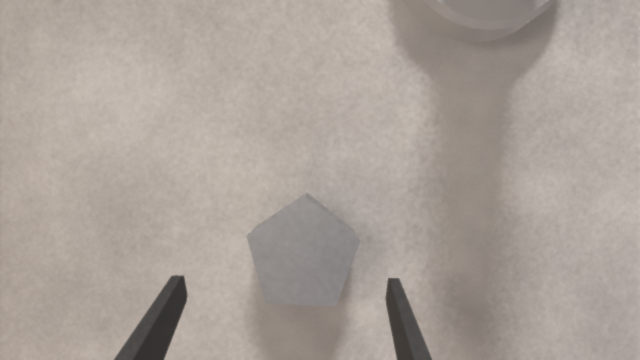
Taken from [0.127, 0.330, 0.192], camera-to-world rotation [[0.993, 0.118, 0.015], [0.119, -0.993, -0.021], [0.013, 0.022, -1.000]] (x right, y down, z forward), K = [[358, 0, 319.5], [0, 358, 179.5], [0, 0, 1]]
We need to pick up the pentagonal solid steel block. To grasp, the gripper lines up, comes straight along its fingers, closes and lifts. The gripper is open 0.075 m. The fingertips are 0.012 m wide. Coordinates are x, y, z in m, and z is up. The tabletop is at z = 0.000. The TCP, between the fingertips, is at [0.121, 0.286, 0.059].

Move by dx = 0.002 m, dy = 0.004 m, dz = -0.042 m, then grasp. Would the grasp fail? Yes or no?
No
